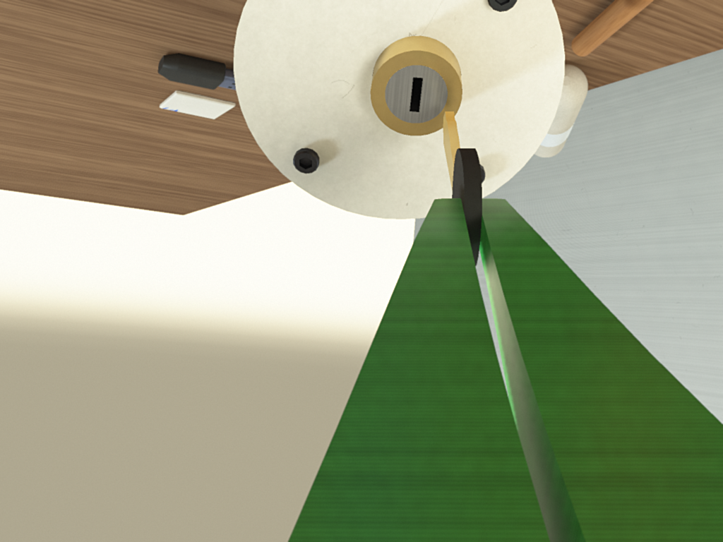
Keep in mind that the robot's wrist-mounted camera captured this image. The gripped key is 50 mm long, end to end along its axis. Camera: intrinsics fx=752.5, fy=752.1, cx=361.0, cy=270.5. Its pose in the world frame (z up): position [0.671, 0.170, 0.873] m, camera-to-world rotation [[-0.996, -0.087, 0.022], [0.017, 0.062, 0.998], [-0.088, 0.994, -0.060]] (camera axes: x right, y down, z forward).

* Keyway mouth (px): (416, 94)
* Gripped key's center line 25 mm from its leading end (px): (457, 170)
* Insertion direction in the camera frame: [0.07, -0.62, 0.78]
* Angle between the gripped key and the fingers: 0.0°
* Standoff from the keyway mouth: 5 mm
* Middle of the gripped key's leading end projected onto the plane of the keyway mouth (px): (447, 112)

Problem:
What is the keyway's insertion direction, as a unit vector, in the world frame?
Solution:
[0.00, 0.75, -0.67]

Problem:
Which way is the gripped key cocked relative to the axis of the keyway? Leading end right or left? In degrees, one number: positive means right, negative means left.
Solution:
-3.4

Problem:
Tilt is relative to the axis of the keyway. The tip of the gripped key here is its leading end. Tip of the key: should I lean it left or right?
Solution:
Right.

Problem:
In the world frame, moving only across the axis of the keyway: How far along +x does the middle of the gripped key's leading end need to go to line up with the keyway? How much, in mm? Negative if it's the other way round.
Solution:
7

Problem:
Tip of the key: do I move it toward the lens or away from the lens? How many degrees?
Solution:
Toward the lens, 5.0°

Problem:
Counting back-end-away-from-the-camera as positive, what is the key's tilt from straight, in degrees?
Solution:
-5.0 degrees

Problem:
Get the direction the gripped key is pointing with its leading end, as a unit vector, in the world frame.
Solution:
[0.05, 0.80, -0.59]

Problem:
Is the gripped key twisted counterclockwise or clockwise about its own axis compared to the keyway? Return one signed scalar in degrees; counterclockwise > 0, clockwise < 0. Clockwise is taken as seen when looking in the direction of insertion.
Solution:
4.1

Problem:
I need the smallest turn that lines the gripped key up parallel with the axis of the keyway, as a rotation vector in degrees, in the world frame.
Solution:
[-5, 2, 2]

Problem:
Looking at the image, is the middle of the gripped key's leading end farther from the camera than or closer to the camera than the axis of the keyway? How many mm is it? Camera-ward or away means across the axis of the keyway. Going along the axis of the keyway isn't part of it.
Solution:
4 mm farther

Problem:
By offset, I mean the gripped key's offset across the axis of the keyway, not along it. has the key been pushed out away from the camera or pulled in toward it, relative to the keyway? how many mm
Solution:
pushed out away from the camera, 4 mm
